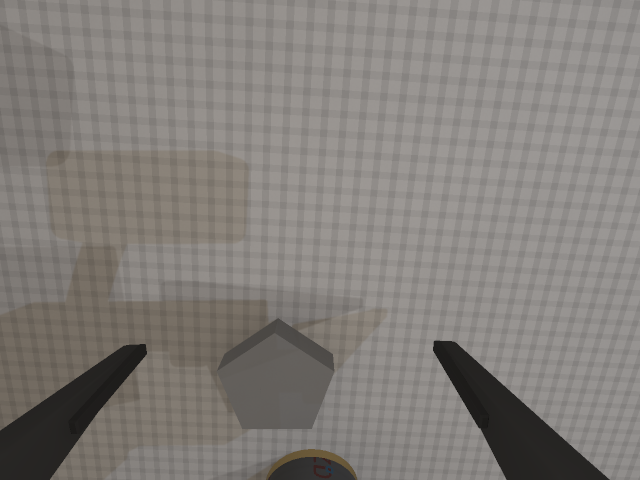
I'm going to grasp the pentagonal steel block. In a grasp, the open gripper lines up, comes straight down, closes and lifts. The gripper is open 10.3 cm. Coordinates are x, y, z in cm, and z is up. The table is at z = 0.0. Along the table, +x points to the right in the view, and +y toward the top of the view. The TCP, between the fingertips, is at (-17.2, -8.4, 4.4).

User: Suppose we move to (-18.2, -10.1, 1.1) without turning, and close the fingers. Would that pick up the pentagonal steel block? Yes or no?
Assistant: No

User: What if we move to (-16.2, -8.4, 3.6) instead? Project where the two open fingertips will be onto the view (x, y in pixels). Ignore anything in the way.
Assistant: (180, 337) and (450, 334)

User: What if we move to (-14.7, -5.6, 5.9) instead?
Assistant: (192, 292) and (539, 288)

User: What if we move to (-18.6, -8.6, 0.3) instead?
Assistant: (157, 304) and (373, 302)
